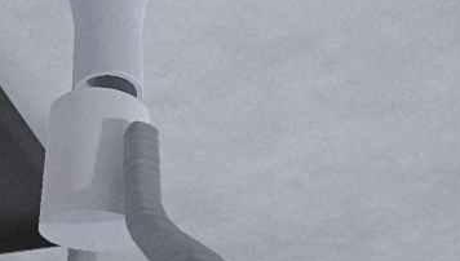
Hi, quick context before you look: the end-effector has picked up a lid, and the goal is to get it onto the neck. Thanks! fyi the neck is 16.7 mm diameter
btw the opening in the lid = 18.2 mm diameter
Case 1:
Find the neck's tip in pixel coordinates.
[107, 94]
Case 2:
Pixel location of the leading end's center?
[99, 115]
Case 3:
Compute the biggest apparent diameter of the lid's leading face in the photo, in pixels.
100
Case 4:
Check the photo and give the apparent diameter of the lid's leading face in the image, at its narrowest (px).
53
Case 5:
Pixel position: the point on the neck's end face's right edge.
[143, 94]
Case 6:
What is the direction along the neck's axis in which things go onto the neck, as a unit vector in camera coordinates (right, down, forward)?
[0.00, -0.87, 0.50]
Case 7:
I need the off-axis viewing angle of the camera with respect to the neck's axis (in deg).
51
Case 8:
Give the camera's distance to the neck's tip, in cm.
15.5 cm
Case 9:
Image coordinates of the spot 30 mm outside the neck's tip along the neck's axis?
[107, 207]
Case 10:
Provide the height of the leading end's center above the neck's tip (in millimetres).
10
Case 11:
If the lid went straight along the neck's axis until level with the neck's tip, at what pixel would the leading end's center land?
[99, 78]
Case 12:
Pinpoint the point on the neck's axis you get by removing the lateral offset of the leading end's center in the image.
[107, 130]
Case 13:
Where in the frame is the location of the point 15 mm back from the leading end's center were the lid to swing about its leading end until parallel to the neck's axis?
[98, 174]
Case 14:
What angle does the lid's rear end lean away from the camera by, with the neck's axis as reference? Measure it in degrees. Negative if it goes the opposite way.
+5
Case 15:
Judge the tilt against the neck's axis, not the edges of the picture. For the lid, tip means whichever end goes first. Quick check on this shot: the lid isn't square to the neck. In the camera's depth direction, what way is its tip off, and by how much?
Toward the camera, 5°
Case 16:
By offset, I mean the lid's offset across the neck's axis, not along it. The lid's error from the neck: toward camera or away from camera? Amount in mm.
Toward camera, 5 mm.
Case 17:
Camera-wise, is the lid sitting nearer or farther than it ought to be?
nearer
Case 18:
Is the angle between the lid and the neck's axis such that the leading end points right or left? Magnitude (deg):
2° right
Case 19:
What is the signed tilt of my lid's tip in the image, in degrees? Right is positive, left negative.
2°
